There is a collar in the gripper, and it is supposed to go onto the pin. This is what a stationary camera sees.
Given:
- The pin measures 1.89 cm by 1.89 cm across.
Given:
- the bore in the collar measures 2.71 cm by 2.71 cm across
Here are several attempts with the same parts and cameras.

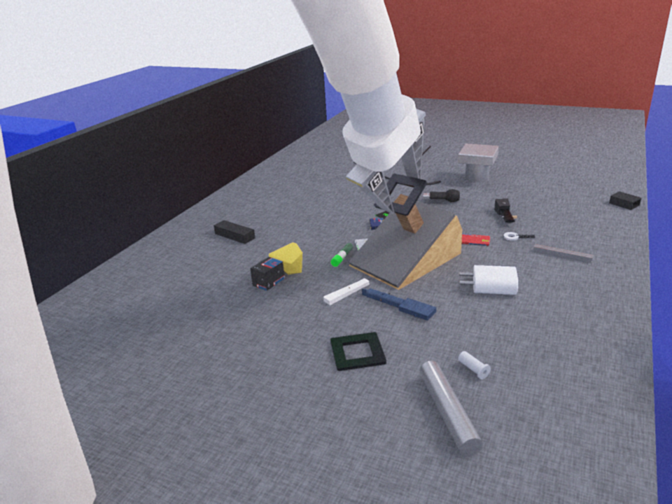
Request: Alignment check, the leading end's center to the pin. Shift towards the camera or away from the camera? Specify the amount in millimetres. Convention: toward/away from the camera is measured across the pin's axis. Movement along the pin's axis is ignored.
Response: Away, 4.0 mm
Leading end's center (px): (400, 195)
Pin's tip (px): (401, 201)
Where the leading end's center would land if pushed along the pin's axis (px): (404, 202)

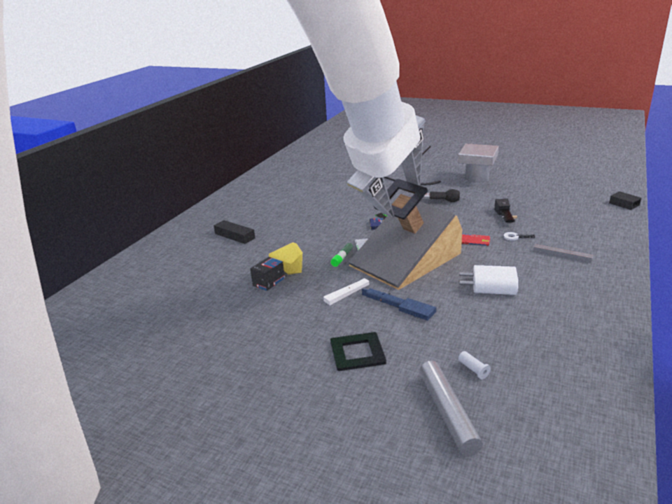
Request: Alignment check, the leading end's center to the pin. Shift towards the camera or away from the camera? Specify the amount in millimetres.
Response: 0.0 mm
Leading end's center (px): (401, 199)
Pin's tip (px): (401, 201)
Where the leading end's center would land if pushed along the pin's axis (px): (401, 201)

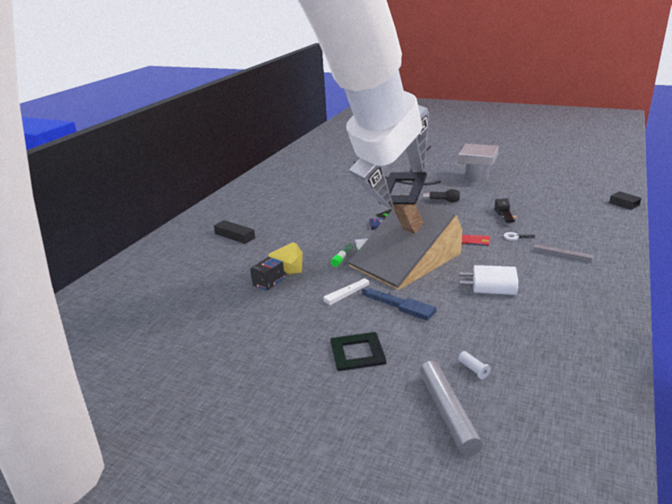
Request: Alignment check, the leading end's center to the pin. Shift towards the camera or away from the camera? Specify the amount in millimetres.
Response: Towards, 14.1 mm
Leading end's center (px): (403, 189)
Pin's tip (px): (401, 201)
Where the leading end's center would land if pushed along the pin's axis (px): (404, 191)

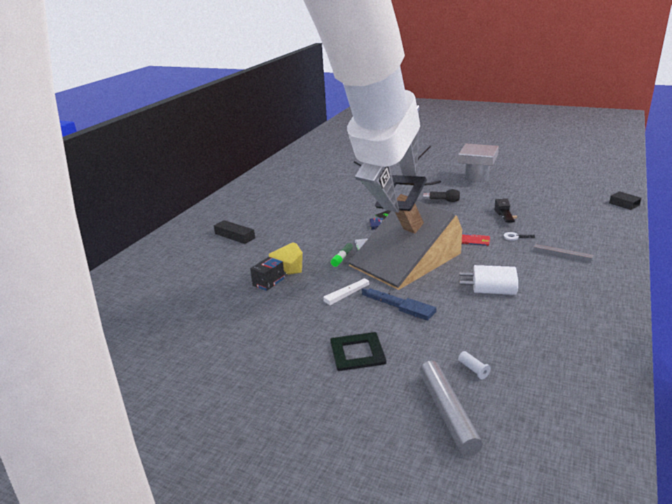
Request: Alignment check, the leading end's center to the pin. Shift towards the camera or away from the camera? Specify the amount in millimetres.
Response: Away, 5.3 mm
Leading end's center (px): (401, 193)
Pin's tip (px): (401, 201)
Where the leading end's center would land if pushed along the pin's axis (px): (405, 202)

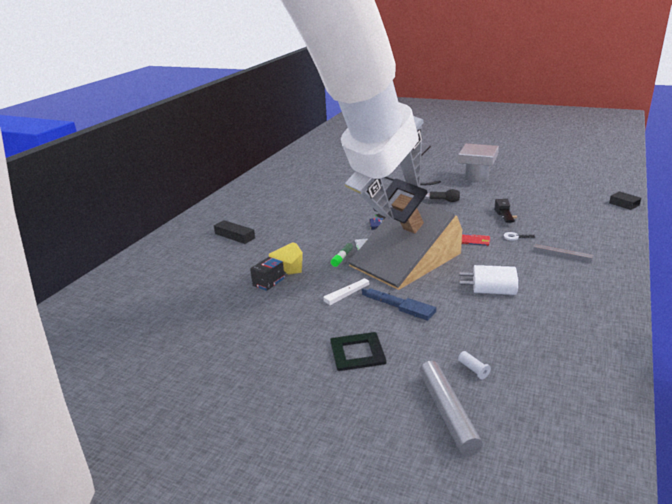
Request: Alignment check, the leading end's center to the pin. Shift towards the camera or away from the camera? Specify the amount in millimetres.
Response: Away, 4.3 mm
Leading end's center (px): (400, 201)
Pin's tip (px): (401, 201)
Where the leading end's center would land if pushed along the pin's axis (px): (401, 204)

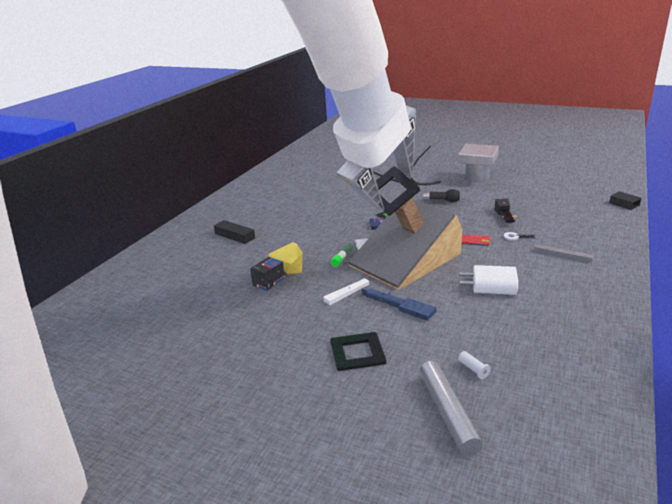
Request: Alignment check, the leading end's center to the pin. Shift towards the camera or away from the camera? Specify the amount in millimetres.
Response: Towards, 5.8 mm
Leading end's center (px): (392, 191)
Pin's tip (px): (401, 201)
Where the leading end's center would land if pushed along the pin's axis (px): (396, 200)

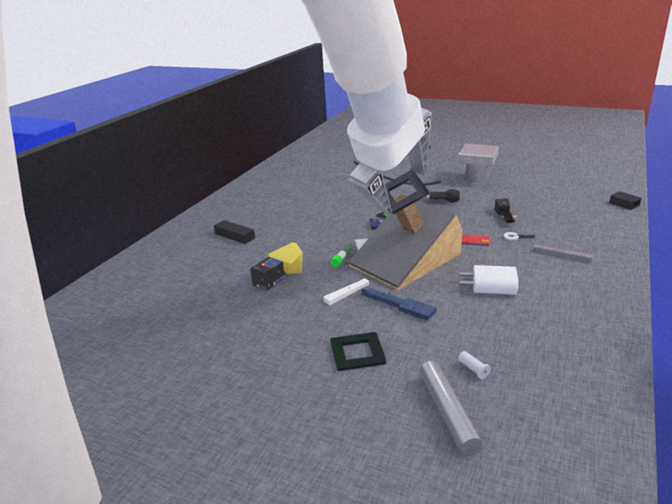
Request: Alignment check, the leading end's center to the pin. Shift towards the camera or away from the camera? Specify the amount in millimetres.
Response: Away, 3.2 mm
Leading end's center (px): (403, 192)
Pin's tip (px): (401, 201)
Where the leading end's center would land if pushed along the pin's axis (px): (407, 200)

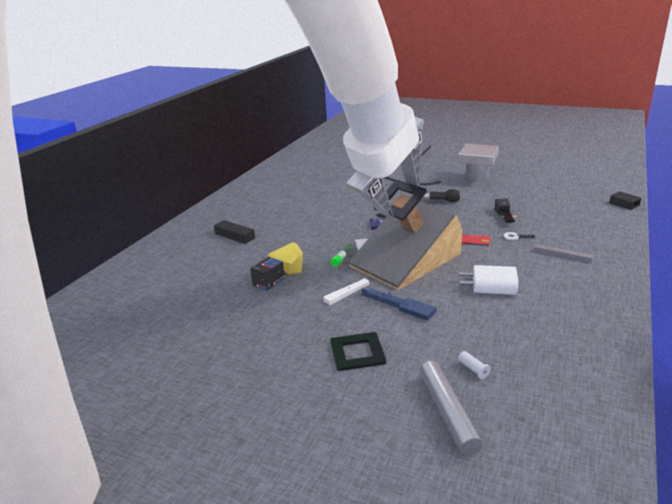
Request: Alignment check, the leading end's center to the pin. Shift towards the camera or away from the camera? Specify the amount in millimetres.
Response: Towards, 2.3 mm
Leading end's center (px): (400, 200)
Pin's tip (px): (401, 201)
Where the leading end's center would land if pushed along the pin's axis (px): (400, 200)
